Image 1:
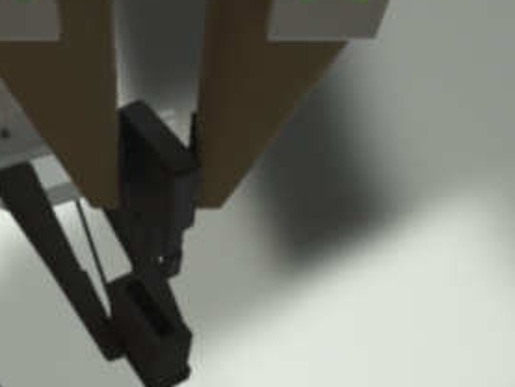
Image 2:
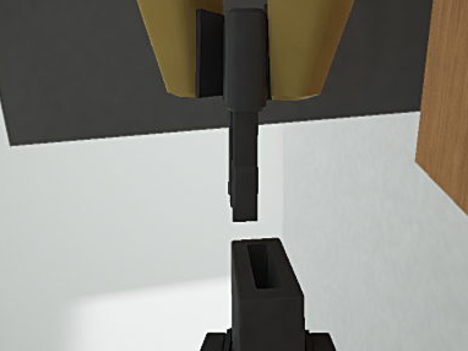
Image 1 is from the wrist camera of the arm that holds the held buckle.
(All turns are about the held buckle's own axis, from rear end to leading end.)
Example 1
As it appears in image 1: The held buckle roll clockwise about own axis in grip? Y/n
No
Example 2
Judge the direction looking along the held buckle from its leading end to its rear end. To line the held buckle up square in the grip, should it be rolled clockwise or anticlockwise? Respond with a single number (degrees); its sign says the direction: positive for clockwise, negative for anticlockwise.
-31
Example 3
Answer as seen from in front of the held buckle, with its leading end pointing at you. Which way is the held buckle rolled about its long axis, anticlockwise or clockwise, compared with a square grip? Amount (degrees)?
31° clockwise
